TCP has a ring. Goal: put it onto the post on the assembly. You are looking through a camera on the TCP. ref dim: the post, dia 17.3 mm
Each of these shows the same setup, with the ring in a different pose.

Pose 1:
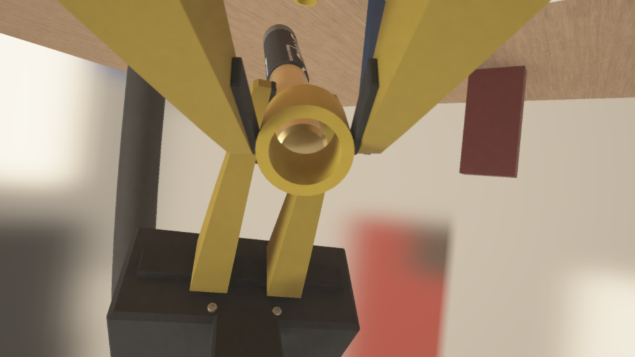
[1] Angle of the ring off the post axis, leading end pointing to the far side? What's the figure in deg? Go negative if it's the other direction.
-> +8
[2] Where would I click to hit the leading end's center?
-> (305, 125)
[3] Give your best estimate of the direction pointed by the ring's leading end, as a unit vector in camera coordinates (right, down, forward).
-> [-0.03, -0.46, 0.89]

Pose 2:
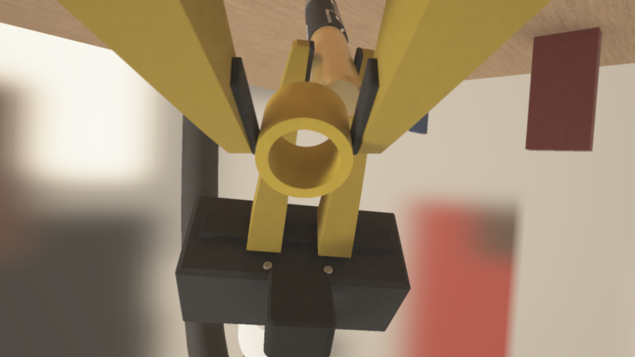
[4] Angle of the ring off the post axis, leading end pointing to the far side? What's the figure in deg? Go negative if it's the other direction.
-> -2
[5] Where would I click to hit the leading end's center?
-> (306, 120)
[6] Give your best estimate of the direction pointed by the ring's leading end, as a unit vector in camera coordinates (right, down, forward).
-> [0.00, -0.62, 0.79]
